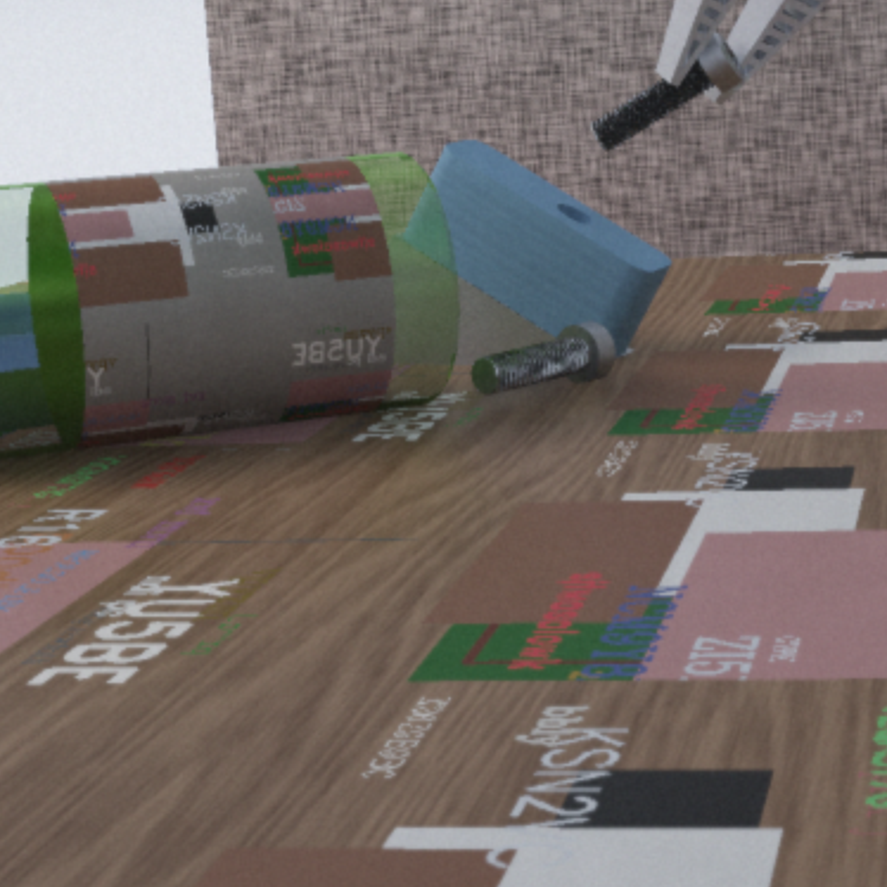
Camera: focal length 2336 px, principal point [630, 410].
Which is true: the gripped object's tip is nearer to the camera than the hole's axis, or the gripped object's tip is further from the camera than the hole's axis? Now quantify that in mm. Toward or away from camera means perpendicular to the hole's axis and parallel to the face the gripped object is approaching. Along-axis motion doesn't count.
Can't tell exactly from this view: probably between 0 mm and 11 mm further. I'd look again from closer, or from another side.
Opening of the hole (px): [575, 214]
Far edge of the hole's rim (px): [578, 209]
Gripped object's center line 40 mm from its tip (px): [722, 60]
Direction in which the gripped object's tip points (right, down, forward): [-0.84, 0.50, 0.22]
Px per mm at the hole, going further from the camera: 1.0
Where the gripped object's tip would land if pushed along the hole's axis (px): [565, 206]
